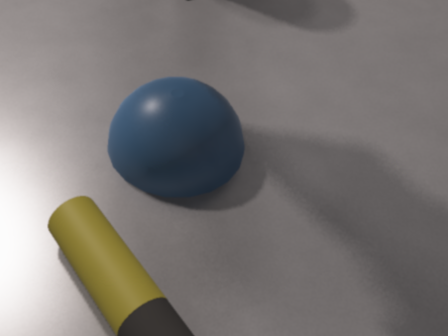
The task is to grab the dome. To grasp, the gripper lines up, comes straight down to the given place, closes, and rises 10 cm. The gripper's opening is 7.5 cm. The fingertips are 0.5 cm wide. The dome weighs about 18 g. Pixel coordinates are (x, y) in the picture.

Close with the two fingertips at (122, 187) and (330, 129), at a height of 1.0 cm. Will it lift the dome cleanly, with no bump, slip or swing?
No.
